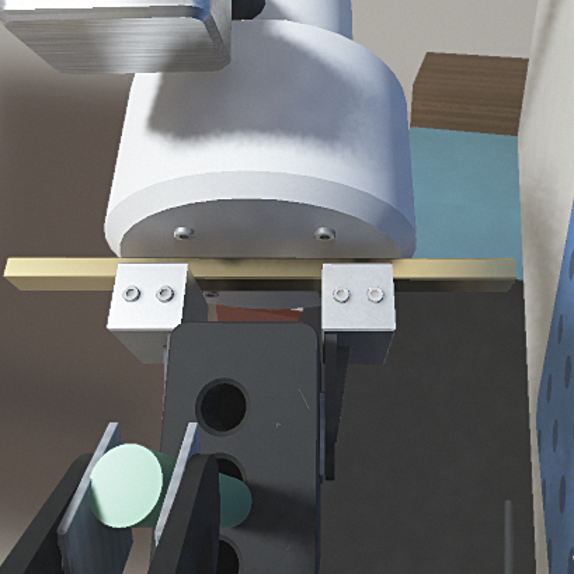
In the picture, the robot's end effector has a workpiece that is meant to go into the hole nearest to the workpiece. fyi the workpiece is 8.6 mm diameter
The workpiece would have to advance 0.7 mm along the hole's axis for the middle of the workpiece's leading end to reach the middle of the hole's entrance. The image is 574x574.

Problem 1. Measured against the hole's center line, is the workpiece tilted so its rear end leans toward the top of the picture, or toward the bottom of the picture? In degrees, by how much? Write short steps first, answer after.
Leading end at (229, 502)
50 mm back along its center line: (146, 488)
If it were straight, that would be at (170, 541)
The difference has a component of 52.8 px toward the top of the picture
At about 9.19 px/mm, that's 52.8 / 9.19 = 5.7 mm
Its rear end leans asin(5.7 / 50) = 7° that way, so its leading end points toward the bottom of the picture
Answer: Up, 7°
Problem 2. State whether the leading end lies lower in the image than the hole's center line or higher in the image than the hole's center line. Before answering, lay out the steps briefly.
Leading end at (229, 502), hole at (218, 484)
Gap along the axis ≈ 0.7 mm
Pushed straight in, it lands at (230, 502)
Its miss has a component of 17.8 px toward the bottom of the picture
Scale that way ≈ 5.67 px/mm
Offset = 17.8 / 5.67 = 3.1 mm
Answer: Lower
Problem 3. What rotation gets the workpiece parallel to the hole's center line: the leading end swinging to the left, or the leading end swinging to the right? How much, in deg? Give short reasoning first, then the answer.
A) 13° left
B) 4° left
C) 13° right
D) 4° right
Leading end at (229, 502)
50 mm back along its center line: (146, 488)
If it were straight, that would be at (170, 541)
The difference has a component of 28.7 px to the left
At about 8.18 px/mm, that's 28.7 / 8.18 = 3.5 mm
Its rear end leans asin(3.5 / 50) = 4° that way, so its leading end points to the right
Answer: B
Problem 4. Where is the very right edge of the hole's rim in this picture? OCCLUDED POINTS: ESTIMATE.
(242, 484)
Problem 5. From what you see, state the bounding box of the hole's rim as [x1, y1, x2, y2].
[194, 458, 242, 510]
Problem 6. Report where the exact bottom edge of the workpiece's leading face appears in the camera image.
(228, 527)
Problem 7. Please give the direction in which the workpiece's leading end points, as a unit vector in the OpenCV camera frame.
[0.08, 0.47, 0.88]
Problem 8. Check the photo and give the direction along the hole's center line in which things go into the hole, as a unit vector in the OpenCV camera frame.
[0.01, 0.36, 0.93]
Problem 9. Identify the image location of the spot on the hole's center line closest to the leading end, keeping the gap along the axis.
(217, 484)
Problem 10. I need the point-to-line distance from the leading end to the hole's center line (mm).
4.0 mm
